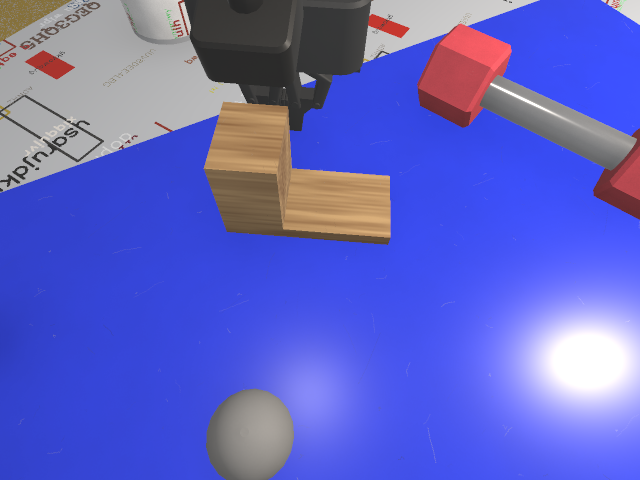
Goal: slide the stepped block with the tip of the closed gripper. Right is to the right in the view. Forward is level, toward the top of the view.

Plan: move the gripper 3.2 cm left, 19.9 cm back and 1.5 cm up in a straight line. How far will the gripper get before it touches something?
About 3.3 cm
